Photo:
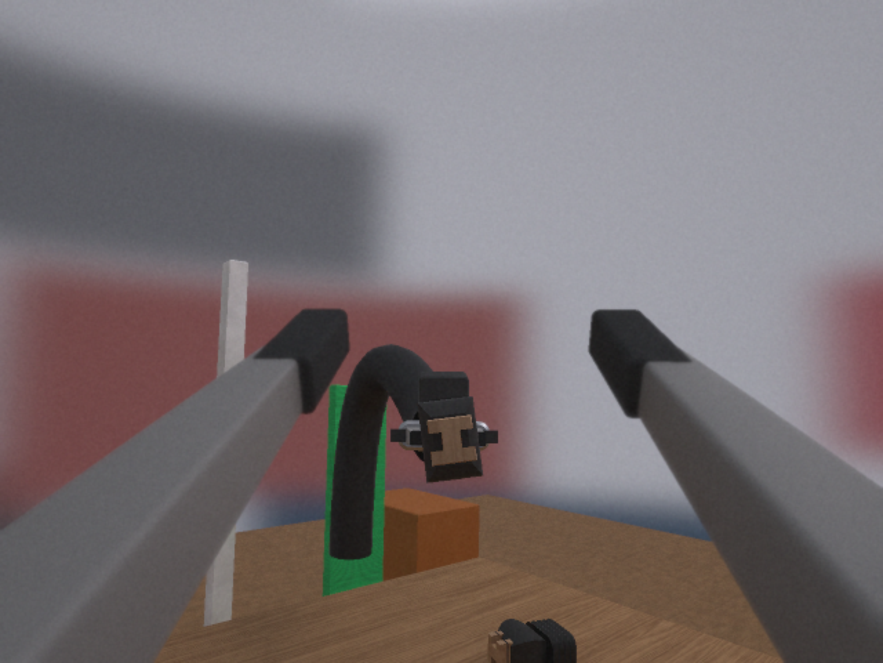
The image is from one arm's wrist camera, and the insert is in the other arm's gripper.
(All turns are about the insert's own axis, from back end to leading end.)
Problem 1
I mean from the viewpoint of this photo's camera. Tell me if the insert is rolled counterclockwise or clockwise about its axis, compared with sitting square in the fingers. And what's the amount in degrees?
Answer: counterclockwise, 8°

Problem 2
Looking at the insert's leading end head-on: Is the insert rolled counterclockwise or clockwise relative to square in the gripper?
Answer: counterclockwise

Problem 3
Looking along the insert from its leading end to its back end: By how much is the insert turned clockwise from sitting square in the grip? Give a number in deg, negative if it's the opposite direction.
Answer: -8
